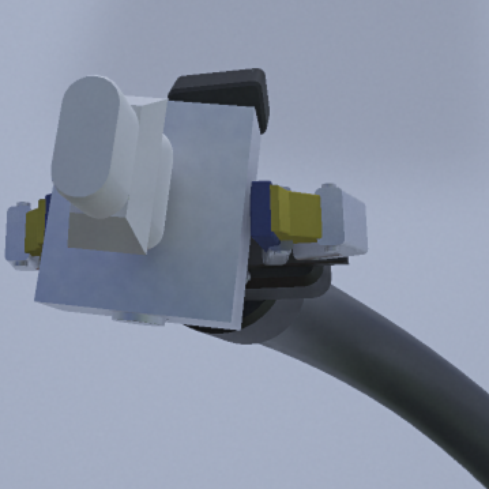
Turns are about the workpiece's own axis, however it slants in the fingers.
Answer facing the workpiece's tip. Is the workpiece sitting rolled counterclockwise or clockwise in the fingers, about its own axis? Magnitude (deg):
8° clockwise
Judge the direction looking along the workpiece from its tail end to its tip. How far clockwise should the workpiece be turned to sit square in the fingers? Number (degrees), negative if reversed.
8
